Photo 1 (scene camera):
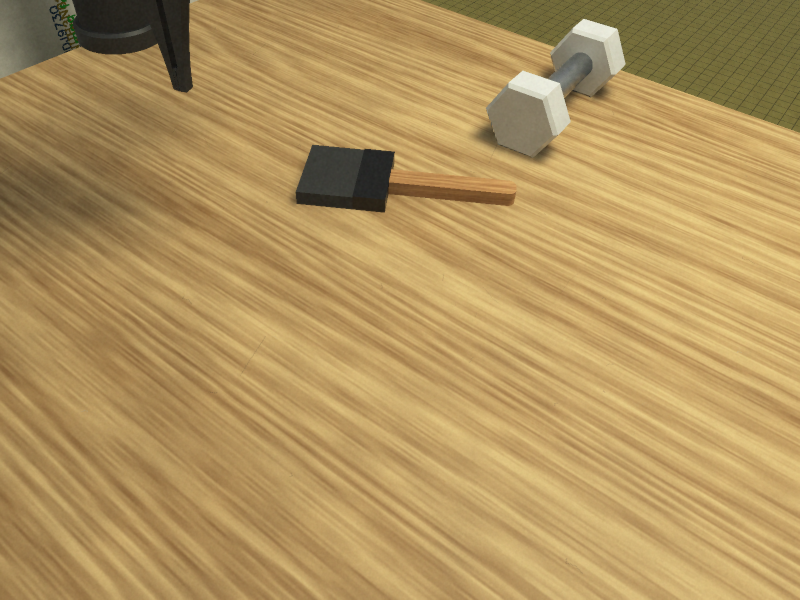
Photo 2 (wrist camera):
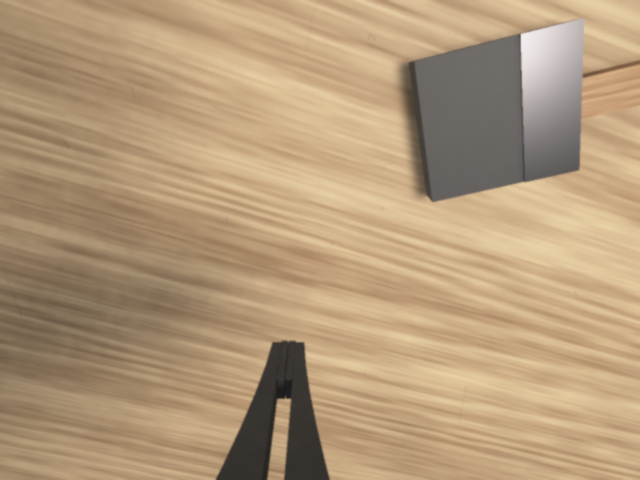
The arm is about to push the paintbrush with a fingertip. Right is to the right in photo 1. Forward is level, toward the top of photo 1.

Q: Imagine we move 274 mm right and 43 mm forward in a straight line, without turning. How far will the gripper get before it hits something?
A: All the way
